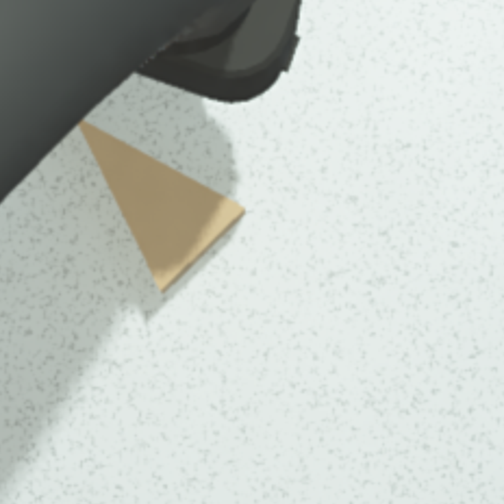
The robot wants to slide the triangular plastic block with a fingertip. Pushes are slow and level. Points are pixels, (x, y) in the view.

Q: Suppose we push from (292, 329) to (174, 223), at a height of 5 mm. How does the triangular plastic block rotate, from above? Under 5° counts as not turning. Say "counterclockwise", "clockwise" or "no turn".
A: no turn
